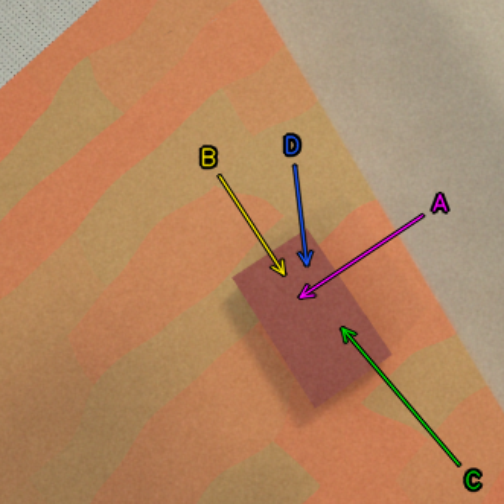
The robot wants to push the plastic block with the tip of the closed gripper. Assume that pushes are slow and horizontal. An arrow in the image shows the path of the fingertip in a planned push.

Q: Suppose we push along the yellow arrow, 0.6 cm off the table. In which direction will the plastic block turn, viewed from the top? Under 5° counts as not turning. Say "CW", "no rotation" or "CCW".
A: no rotation
